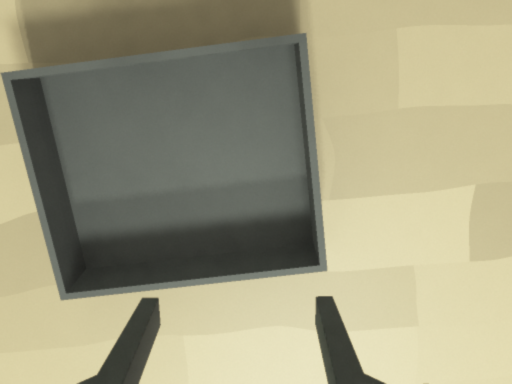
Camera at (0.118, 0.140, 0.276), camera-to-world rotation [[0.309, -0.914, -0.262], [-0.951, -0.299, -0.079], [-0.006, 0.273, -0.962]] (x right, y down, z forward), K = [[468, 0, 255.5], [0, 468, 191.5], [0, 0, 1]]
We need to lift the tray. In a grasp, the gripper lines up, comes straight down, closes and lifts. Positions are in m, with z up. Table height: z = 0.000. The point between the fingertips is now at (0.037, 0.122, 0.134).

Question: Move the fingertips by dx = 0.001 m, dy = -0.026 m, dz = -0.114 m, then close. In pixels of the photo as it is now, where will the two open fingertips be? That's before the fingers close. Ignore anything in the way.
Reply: (243, 221) and (334, 220)

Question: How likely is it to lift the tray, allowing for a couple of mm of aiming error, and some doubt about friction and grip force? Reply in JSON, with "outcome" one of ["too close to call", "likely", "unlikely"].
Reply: {"outcome": "likely"}

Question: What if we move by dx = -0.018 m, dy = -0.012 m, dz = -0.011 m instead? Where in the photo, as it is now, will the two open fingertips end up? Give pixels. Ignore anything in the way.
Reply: (185, 347) and (326, 346)

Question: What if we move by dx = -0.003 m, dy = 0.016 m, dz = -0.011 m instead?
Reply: (121, 291) and (267, 290)

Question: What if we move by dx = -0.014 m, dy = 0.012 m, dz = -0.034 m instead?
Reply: (139, 289) and (266, 288)

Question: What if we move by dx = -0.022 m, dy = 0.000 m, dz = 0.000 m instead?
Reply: (144, 363) and (294, 362)
